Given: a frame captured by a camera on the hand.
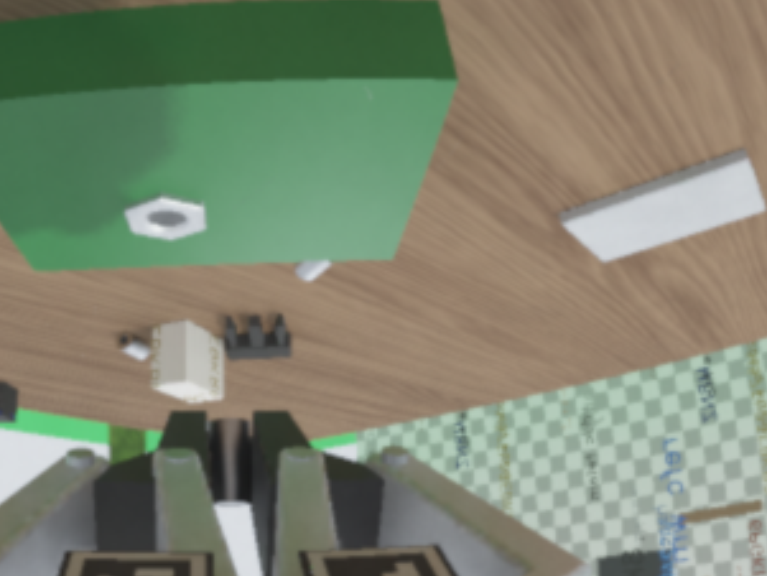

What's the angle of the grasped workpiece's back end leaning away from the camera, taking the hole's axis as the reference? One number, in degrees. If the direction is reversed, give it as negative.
0
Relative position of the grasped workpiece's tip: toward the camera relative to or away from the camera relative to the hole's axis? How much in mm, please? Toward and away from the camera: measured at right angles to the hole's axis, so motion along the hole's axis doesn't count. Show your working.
Tip at (229, 422), hole at (166, 221)
Gap along the axis ≈ 51.3 mm
Pushed straight in, it lands at (225, 191)
Its miss has a component of 29.8 px toward the camera
Scale that way ≈ 2.03 px/mm
Offset = 29.8 / 2.03 = 14.7 mm
=> toward, 14.7 mm
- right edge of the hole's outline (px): (186, 221)
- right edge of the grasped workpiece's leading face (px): (251, 422)
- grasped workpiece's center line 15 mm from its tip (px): (229, 498)
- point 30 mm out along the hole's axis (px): (164, 341)
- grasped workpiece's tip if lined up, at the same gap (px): (163, 435)
